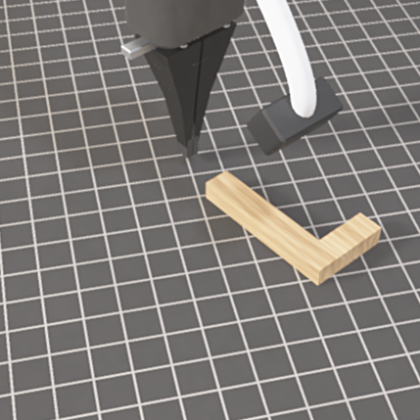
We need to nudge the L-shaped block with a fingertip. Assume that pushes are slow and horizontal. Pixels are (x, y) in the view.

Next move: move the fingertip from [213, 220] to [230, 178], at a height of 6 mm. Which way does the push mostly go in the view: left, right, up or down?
up

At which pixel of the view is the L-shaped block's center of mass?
[290, 229]

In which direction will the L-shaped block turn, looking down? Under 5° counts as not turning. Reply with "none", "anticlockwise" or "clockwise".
clockwise
